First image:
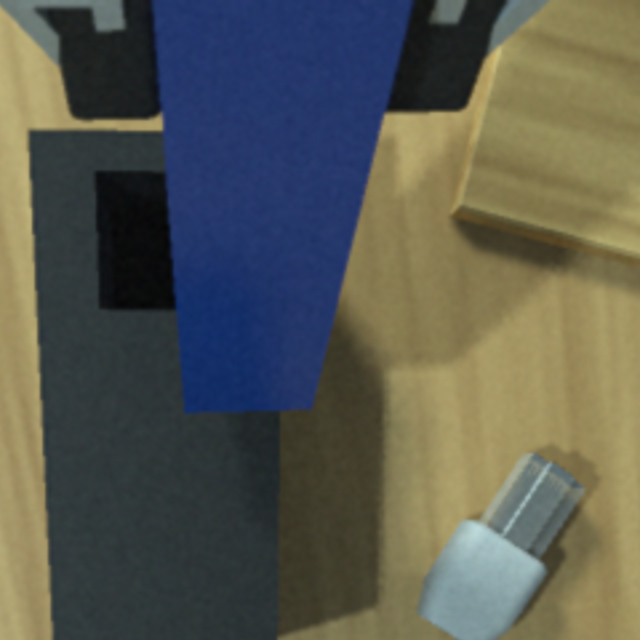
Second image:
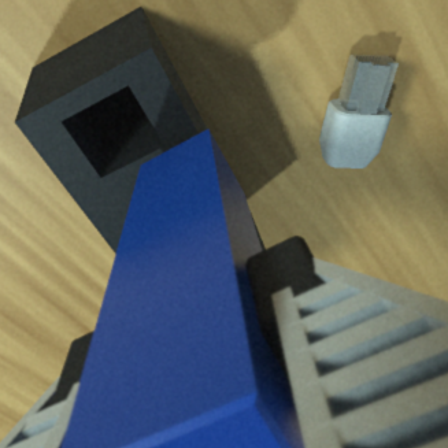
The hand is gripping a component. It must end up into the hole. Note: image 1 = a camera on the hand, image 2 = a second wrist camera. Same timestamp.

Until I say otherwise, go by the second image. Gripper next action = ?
Tilt the component's back end 6 degrees to the right and 15 degrees further from the camera, pivoting on its tip. Shift the component 16.4 mm to the left and 10.3 mm nearer to the camera. Then slide it straight in.
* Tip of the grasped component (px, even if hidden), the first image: (245, 349)
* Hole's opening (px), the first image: (159, 241)
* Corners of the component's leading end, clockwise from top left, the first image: (183, 291), (302, 288), (307, 407), (188, 410)
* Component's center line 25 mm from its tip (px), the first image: (252, 252)
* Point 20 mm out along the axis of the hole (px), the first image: (153, 200)
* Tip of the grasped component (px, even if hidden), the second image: (192, 178)
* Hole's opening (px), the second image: (114, 134)
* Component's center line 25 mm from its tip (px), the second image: (194, 221)
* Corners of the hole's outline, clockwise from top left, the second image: (60, 121), (128, 85), (165, 146), (100, 178)
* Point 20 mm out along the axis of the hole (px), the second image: (115, 179)
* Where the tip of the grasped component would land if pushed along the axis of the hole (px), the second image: (187, 160)
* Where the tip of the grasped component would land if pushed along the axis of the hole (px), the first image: (243, 358)
